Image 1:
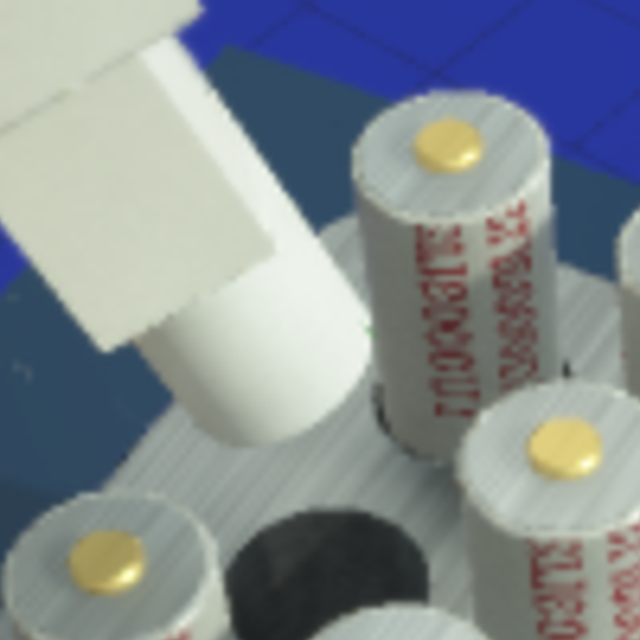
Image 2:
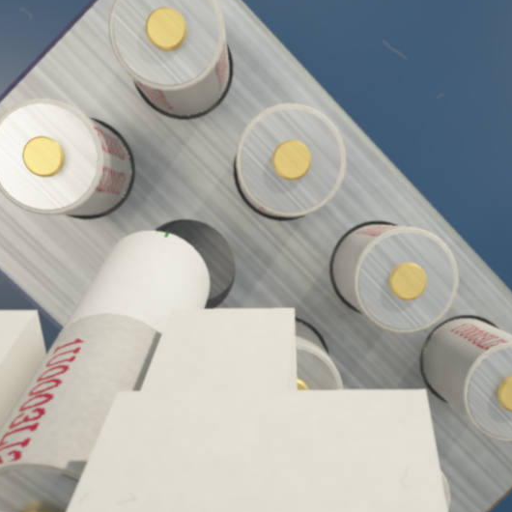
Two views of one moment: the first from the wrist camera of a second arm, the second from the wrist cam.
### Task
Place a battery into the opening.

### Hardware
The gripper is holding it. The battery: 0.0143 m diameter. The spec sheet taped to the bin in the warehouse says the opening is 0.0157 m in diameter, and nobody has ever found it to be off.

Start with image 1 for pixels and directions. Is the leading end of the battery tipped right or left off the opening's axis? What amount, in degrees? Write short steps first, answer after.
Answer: Leading end at (284, 370)
10 mm back along its center line: (216, 278)
If it were straight, that would be at (267, 269)
The difference has a component of 52.2 px left
At about 14.71 px/mm, that's 52.2 / 14.71 = 3.5 mm
Its rear end leans asin(3.5 / 10) = 20° that way, so its leading end points right
So: right, 20°
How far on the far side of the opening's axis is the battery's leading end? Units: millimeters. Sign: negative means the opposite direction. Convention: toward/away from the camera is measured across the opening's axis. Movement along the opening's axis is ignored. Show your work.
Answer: Leading end at (284, 370), opening at (325, 587)
Gap along the axis ≈ 21.0 mm
Pushed straight in, it lands at (316, 564)
Its miss has a component of 24.8 px farther from the camera
Scale that way ≈ 10.22 px/mm
Offset = 24.8 / 10.22 = 2.4 mm
So: 2.4
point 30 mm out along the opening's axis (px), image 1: (279, 303)
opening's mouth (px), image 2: (186, 268)
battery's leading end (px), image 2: (157, 279)
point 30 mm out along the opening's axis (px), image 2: (169, 283)
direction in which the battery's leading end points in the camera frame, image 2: [0.02, -0.51, 0.86]
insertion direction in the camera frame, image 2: [-0.09, -0.18, 0.98]
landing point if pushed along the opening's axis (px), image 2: (171, 269)
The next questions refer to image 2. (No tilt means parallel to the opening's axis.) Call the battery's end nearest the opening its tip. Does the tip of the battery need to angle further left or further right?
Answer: Further left
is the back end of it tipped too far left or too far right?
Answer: left
